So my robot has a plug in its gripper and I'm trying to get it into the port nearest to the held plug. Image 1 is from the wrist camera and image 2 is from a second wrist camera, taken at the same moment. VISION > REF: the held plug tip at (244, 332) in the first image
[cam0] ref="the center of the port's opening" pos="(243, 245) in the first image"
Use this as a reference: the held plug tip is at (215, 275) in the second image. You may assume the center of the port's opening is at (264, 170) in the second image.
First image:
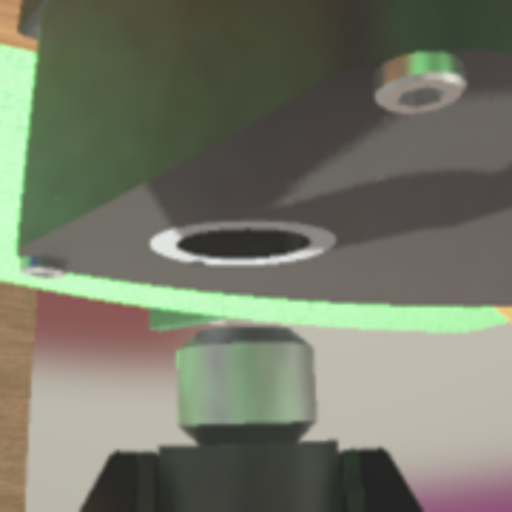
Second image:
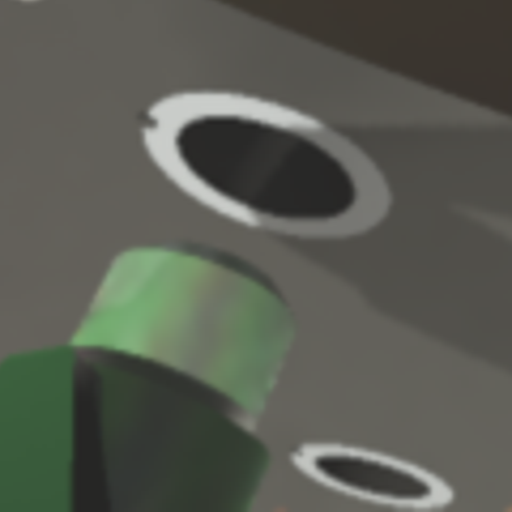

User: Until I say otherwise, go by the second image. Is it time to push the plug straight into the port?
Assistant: Yes. It's lined up and straight, so guide it straight in.
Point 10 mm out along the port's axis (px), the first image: (244, 322)
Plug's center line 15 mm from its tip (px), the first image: (248, 452)
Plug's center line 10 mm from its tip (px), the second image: (167, 376)
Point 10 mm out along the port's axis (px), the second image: (221, 263)
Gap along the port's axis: 11.2 mm
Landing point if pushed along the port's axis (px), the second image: (264, 169)
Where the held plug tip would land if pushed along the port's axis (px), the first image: (243, 245)
